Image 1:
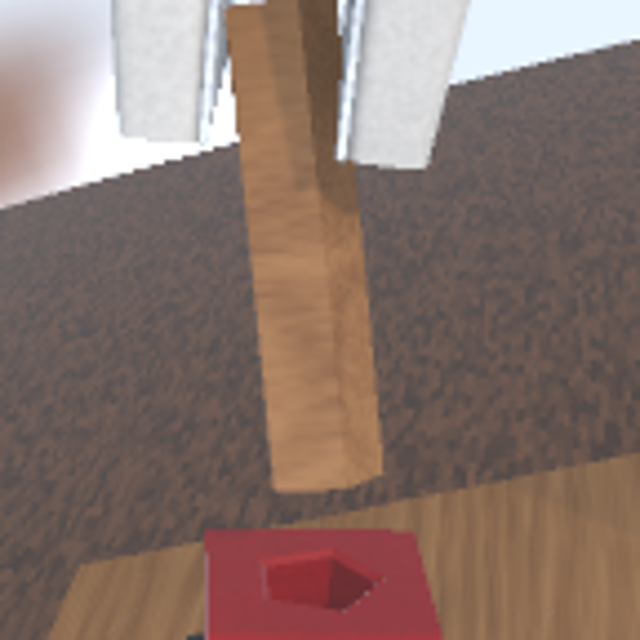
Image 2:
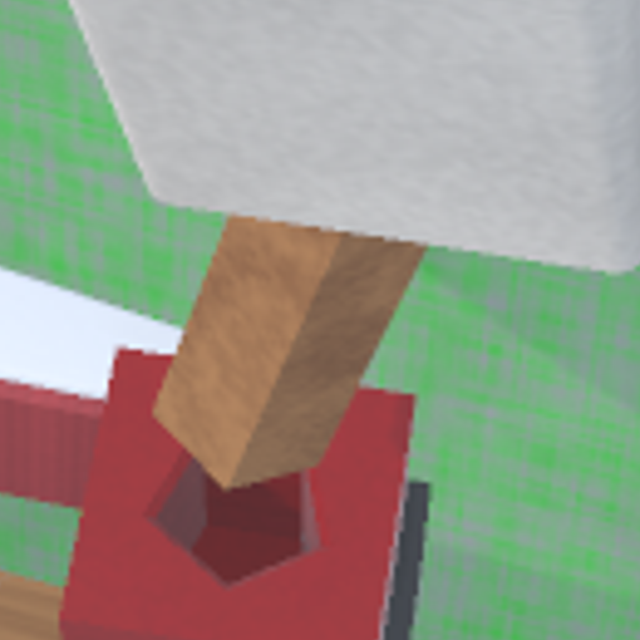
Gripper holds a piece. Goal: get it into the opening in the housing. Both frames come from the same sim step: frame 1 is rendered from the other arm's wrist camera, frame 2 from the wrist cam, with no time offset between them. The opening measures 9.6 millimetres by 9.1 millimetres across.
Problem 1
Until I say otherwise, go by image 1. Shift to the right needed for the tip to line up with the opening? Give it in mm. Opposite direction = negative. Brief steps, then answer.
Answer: Tip at (322, 480), opening at (317, 578)
Gap along the axis ≈ 9.0 mm
Pushed straight in, it lands at (318, 578)
Its miss has a component of 0.9 px to the right
Scale that way ≈ 12.12 px/mm
Offset = 0.9 / 12.12 = 0.1 mm
Final answer: -0.1
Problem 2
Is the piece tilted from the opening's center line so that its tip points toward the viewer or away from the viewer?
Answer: toward
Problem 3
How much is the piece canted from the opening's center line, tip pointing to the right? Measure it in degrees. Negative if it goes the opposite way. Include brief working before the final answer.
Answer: Tip at (322, 480)
30 mm back along its center line: (285, 102)
If it were straight, that would be at (337, 108)
The difference has a component of 53.7 px to the left
At about 13.25 px/mm, that's 53.7 / 13.25 = 4.1 mm
Its tail end leans asin(4.1 / 30) = 8° that way, so its tip points to the right
Final answer: 8
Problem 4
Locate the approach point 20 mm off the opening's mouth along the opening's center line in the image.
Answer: (327, 350)
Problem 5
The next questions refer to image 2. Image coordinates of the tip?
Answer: (239, 418)
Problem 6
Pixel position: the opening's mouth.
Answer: (242, 504)
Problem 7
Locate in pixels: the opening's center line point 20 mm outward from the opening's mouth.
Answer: (240, 296)
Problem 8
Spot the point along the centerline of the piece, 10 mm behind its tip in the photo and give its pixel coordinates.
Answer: (290, 303)
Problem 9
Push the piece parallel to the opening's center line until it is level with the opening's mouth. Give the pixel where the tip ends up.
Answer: (240, 504)
